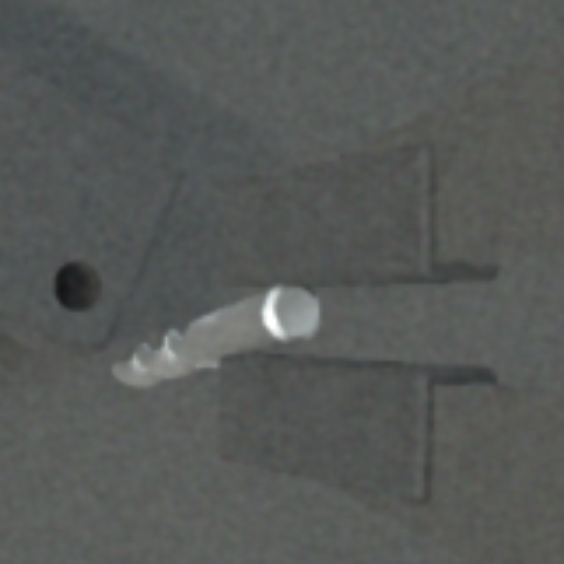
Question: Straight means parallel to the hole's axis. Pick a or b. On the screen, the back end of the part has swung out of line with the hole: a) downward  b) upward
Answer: b
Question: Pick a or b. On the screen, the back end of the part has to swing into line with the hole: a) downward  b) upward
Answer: a
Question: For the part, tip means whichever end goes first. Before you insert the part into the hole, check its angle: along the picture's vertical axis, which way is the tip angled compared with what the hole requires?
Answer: Down
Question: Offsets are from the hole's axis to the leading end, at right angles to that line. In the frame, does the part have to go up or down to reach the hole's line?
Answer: It has to go up in the frame.
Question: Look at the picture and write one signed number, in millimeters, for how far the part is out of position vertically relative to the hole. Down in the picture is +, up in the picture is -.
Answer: +12 mm
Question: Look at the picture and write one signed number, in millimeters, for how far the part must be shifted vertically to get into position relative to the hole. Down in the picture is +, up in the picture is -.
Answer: -12 mm
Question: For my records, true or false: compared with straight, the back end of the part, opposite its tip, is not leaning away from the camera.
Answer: True
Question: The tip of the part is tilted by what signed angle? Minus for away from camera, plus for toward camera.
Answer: -6°
